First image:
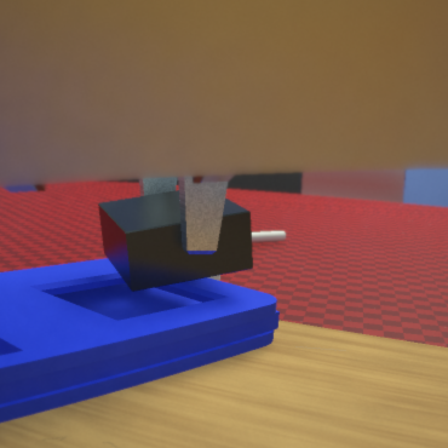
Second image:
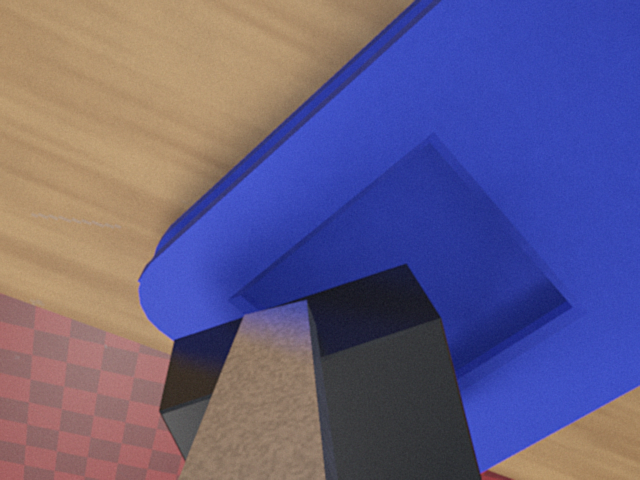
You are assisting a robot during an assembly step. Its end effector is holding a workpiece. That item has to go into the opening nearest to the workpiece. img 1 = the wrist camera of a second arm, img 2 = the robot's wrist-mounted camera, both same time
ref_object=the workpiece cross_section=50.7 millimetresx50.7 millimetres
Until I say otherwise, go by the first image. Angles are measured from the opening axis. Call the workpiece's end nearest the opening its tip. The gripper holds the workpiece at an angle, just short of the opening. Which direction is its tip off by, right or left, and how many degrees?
Right, 7 degrees
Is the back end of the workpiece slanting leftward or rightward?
It slants leftward.
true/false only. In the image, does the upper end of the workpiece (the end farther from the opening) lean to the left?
true
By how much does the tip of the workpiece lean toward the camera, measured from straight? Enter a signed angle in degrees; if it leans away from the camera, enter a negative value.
-8°
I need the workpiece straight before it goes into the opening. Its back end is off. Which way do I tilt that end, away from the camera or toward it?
Away from the camera.
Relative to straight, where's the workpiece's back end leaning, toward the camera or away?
It's leaning toward the camera.
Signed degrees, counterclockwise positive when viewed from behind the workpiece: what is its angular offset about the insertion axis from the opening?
-26
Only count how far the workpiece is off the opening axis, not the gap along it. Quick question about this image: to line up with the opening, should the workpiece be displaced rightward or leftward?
It should be displaced leftward.
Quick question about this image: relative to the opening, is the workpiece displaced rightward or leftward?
It's displaced rightward.
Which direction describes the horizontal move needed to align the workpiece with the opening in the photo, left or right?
Left
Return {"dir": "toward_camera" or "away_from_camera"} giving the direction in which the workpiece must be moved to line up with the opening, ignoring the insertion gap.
{"dir": "toward_camera"}
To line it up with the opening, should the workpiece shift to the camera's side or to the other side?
the camera's side
